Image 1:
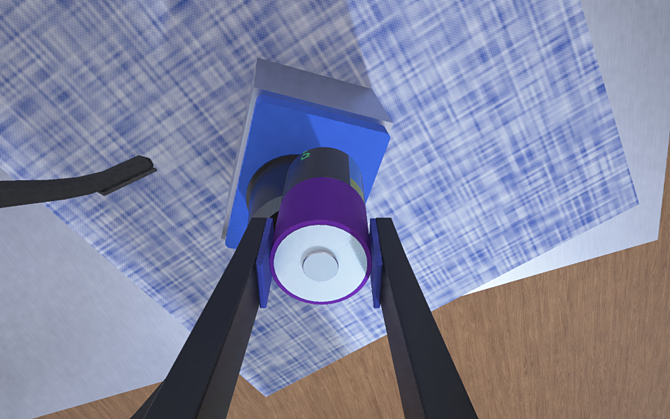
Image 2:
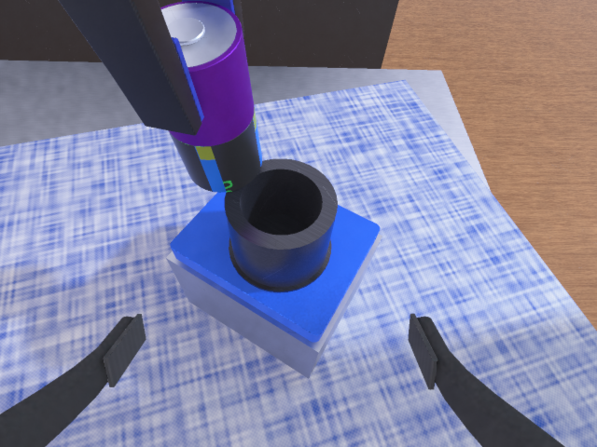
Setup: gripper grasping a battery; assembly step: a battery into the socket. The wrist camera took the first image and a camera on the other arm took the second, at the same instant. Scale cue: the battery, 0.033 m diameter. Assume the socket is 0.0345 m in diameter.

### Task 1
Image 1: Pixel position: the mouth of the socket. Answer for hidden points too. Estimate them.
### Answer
(298, 237)

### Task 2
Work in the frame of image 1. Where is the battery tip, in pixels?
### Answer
(324, 182)

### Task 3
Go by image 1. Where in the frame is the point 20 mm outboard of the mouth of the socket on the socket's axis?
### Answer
(300, 264)

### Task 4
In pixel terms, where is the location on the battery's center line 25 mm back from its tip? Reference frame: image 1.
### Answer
(323, 210)

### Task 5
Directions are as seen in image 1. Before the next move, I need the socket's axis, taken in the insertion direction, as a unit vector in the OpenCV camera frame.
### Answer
[-0.11, -0.51, 0.85]

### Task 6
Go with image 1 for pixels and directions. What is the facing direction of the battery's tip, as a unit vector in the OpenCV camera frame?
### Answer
[0.00, -0.48, 0.88]

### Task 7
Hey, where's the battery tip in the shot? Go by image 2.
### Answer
(224, 161)

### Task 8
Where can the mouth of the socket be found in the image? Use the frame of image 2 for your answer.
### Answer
(281, 200)

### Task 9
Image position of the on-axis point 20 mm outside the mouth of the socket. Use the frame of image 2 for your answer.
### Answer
(282, 167)

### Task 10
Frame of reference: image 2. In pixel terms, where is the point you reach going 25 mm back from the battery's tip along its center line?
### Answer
(212, 121)

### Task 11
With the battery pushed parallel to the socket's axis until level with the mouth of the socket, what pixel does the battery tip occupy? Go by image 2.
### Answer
(225, 164)

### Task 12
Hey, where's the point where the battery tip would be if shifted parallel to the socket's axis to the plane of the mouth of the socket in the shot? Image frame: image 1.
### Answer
(323, 180)

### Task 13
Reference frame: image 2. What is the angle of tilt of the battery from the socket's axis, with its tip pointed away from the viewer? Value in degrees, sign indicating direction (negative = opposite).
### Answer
5

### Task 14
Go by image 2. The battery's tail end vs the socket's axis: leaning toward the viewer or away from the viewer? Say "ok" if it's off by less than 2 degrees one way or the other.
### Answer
Toward

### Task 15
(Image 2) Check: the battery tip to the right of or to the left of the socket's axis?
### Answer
Left

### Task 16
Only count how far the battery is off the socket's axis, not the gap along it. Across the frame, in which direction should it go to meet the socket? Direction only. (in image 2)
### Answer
right

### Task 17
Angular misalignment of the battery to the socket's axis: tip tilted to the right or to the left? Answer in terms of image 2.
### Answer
Right

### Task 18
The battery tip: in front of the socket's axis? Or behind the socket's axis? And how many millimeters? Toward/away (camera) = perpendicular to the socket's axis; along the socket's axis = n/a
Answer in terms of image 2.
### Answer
22 mm behind

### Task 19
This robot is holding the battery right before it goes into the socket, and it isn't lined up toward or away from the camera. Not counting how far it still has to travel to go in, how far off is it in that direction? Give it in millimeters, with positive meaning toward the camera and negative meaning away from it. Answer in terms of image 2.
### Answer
-22 mm

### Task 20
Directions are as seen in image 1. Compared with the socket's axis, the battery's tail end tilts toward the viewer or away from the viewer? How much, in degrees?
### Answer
3 degrees toward
